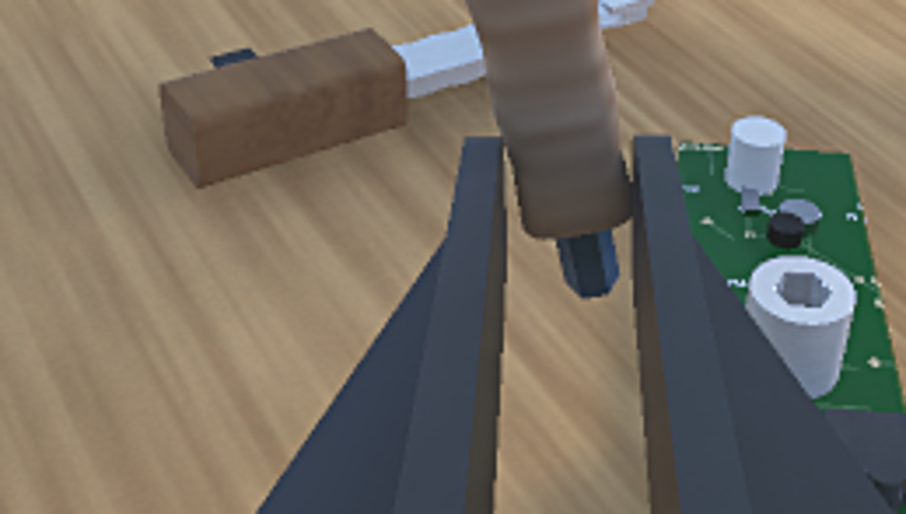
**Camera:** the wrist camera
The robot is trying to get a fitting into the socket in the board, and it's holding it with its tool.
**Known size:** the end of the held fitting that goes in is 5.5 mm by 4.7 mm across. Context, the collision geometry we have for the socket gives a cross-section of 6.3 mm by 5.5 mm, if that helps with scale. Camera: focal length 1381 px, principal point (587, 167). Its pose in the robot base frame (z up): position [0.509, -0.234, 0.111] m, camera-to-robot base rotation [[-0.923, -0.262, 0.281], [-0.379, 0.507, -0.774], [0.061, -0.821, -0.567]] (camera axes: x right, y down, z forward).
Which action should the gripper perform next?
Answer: Swing the fitting's top 10 degrees right and 11 degrees away from the camera, pivoting on its tip. Twist it 8 degrees clockwise, as seen from its top. Shift the fitting 21 mm right and 12 mm away from the camera. Then guide it straight in.
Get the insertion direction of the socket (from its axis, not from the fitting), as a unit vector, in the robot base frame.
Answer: [0.00, 0.00, -1.00]
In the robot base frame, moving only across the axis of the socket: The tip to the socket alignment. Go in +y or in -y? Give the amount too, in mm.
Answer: 17 mm -y
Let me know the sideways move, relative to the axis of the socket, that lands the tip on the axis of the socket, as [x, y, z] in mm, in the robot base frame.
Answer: [-17.8, -17.0, 0.0]
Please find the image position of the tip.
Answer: (593, 280)
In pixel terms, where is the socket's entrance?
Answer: (802, 289)
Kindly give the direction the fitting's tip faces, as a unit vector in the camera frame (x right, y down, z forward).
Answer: [0.14, 0.72, 0.68]
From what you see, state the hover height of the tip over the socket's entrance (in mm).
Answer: 7
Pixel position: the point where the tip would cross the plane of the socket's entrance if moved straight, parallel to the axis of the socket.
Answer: (588, 336)
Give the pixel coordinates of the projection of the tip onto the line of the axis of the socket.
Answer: (813, 235)
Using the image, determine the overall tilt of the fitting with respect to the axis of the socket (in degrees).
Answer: 15
